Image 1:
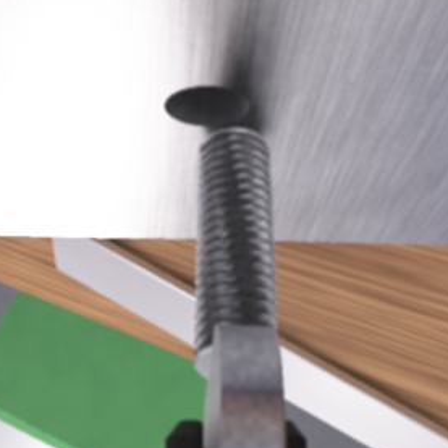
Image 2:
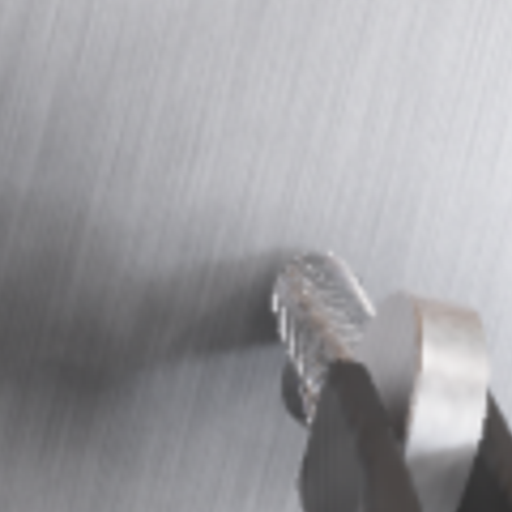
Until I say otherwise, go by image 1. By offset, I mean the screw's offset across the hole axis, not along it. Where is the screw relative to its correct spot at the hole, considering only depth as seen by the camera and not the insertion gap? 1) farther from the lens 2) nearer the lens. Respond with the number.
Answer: 1

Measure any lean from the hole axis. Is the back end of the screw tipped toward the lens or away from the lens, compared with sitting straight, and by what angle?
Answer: Toward the lens, 14°

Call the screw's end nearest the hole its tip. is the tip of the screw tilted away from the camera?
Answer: yes

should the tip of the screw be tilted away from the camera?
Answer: no

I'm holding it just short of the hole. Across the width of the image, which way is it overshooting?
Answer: To the right.

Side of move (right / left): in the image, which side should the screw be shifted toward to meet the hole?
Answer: Left
